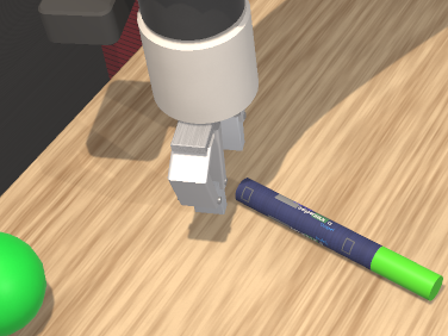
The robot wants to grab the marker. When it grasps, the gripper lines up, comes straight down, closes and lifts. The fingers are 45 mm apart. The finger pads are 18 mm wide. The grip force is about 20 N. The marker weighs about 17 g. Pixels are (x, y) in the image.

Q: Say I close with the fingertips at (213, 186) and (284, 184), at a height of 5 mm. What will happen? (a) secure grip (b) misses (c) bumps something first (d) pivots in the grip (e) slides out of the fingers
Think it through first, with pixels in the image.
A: Way in: clear.
The fingers overlap it by 11 mm from their tips.
They meet a corner or a slope.
That's too steep for friction to hold.
Answer: e
